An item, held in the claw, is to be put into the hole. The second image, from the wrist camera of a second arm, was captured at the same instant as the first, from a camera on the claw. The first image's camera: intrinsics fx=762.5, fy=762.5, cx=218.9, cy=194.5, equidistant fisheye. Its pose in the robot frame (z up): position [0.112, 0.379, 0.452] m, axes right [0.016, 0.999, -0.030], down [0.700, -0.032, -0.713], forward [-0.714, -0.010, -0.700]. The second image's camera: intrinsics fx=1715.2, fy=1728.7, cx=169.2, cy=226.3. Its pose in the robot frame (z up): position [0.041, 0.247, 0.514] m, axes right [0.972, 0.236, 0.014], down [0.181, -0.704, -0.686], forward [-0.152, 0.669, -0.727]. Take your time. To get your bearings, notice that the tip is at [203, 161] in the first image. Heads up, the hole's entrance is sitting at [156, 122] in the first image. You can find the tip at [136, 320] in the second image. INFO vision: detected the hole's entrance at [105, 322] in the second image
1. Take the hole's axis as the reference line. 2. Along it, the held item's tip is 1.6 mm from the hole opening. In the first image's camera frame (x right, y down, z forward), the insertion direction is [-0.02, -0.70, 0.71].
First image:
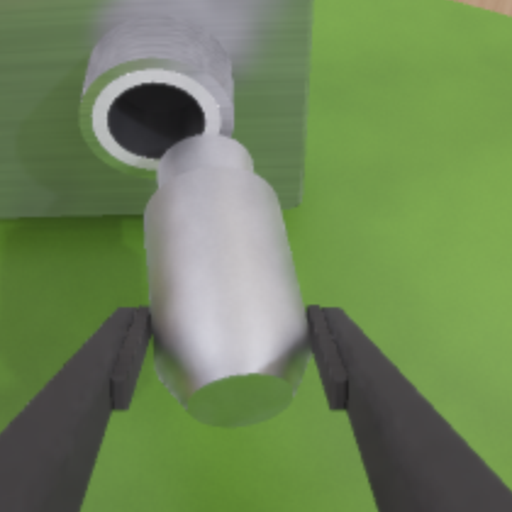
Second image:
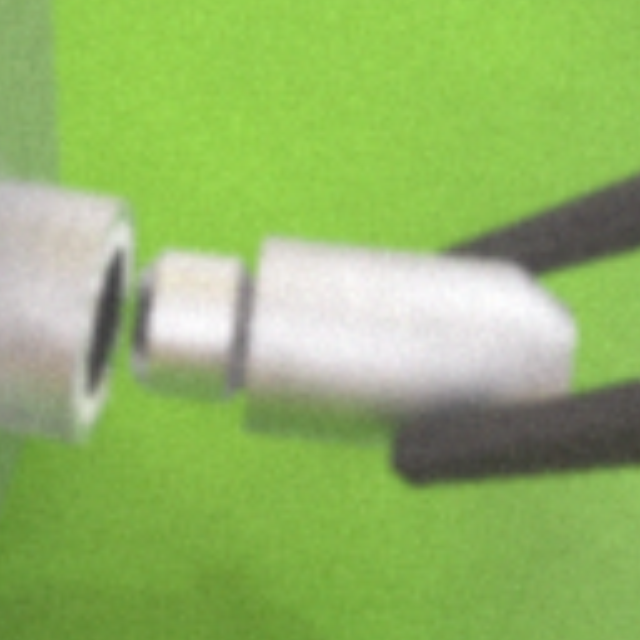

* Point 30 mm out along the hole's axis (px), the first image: [147, 250]
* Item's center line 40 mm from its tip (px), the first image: [231, 344]
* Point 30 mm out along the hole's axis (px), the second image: [370, 374]
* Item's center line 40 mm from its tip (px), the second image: [476, 360]
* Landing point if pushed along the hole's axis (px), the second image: [123, 317]
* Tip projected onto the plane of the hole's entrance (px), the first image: [203, 155]
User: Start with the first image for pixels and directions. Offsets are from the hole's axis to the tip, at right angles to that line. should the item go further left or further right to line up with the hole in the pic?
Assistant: further left
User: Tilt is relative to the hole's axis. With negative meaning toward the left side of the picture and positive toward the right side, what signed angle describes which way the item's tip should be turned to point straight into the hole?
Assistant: +6°
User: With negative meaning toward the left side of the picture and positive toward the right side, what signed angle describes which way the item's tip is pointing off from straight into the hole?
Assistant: -6°
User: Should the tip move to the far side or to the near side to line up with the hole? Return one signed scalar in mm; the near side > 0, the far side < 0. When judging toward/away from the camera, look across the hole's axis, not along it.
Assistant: +7.5
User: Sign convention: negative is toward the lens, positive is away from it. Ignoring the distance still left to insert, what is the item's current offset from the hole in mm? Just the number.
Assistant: 7.5
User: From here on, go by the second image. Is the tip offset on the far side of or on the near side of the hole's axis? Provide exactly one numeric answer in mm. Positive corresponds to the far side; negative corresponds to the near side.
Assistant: +11.5
